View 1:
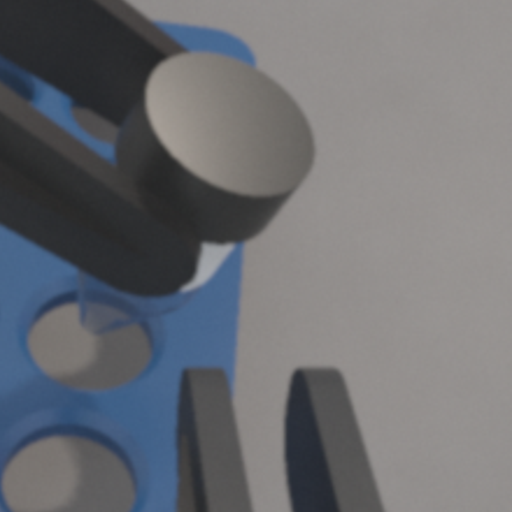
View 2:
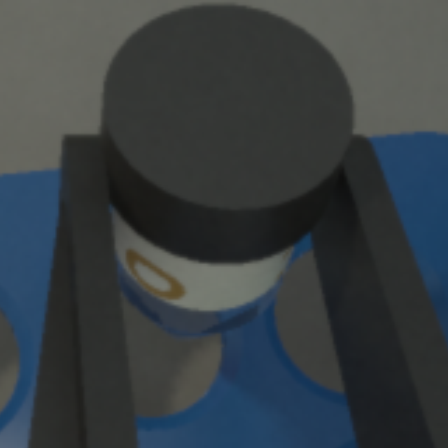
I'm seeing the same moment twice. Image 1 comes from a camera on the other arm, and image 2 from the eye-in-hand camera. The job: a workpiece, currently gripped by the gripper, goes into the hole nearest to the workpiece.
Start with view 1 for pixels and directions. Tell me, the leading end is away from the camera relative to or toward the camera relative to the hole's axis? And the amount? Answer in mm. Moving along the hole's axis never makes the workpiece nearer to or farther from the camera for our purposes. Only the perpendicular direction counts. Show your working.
Leading end at (94, 321), hole at (91, 331)
Gap along the axis ≈ 7.7 mm
Pushed straight in, it lands at (90, 348)
Its miss has a component of 16.7 px toward the camera
Scale that way ≈ 4.61 px/mm
Offset = 16.7 / 4.61 = 3.6 mm
=> 3.6 mm toward
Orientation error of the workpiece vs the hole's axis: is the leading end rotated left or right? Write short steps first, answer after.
Leading end at (94, 321)
50 mm back along its center line: (224, 133)
If it were straight, that would be at (123, 107)
The difference has a component of 103.6 px right
At about 7.15 px/mm, that's 103.6 / 7.15 = 14.5 mm
Its back end leans asin(14.5 / 50) = 17° that way, so its leading end points left
=> left
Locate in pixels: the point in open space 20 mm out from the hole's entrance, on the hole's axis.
(101, 258)
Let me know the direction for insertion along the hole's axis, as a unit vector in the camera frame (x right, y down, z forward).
[-0.04, 0.61, 0.79]
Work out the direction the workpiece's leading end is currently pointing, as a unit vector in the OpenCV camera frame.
[-0.32, 0.54, 0.78]
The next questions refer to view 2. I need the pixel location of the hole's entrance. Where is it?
(149, 335)
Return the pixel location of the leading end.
(182, 322)
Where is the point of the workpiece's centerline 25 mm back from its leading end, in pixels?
(200, 231)
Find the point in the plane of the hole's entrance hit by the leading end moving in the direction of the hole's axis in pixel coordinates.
(174, 330)
